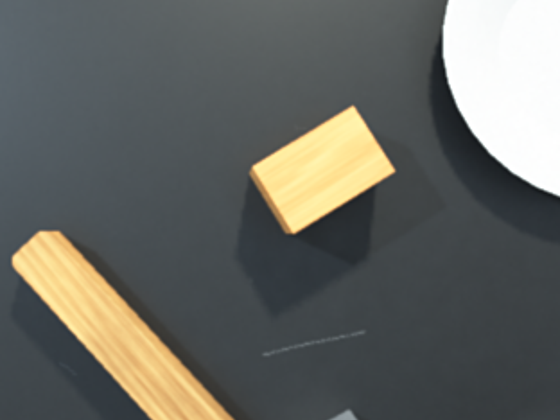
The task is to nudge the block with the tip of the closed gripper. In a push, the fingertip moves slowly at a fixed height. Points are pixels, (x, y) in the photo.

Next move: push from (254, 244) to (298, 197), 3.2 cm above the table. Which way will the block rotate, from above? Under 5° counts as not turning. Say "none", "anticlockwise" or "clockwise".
none
